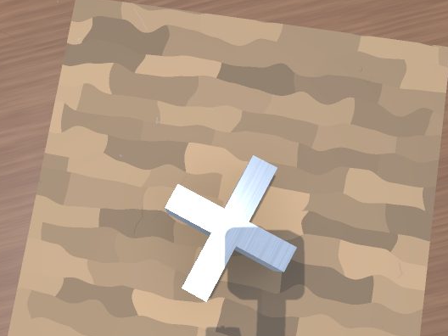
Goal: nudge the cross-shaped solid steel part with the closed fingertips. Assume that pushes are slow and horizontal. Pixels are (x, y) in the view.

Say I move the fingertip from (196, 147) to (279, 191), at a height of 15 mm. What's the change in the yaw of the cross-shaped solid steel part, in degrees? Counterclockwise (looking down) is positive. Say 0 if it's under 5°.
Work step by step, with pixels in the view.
In the view, it goes mostly right.
The center of mass is at (227, 229).
The push's line passes above the center of mass.
Pushing right, above the center of mass, turns it clockwise.
Answer: -28
